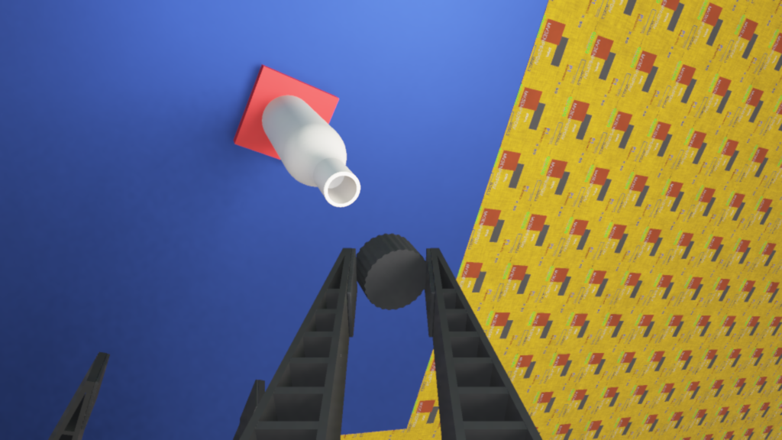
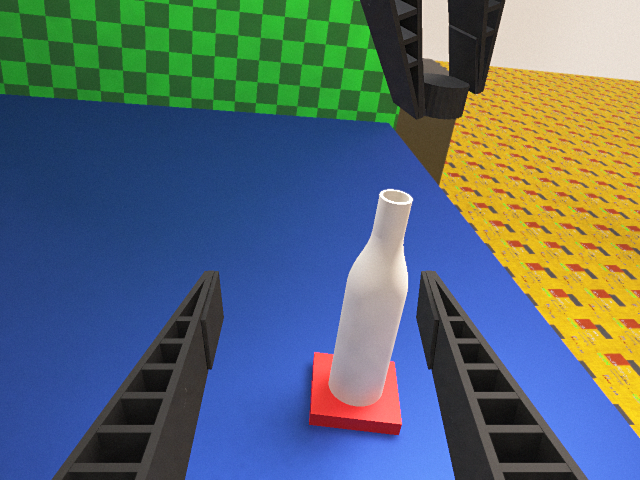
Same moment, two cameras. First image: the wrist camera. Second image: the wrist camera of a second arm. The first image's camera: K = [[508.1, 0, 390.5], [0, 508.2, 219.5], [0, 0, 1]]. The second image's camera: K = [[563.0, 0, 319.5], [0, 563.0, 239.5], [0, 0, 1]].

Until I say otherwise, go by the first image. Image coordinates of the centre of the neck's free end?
(342, 189)
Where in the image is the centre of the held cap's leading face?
(384, 262)
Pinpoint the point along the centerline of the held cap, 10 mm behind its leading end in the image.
(394, 276)
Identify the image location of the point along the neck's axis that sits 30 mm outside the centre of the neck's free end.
(365, 219)
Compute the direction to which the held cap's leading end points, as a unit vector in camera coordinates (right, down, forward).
[-0.35, -0.39, 0.85]
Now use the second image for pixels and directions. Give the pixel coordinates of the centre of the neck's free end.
(396, 196)
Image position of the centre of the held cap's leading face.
(434, 110)
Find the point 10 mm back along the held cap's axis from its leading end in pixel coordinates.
(440, 86)
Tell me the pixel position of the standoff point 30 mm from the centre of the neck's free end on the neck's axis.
(409, 134)
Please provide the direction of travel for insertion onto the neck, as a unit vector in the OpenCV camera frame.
[-0.13, 0.86, 0.49]
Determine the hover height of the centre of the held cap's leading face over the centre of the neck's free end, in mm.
44 mm
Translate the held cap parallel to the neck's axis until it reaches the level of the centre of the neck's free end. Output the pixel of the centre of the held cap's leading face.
(412, 206)
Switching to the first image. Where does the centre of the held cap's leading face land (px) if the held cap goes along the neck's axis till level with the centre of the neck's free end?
(347, 213)
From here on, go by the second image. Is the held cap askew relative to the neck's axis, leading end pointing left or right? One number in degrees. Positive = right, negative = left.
1
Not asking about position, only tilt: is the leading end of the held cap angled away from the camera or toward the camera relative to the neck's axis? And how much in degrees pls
0°
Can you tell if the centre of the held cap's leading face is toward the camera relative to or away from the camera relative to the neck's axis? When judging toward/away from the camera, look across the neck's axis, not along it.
toward
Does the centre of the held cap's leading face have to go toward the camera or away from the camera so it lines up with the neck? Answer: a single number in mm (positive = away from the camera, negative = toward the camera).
7
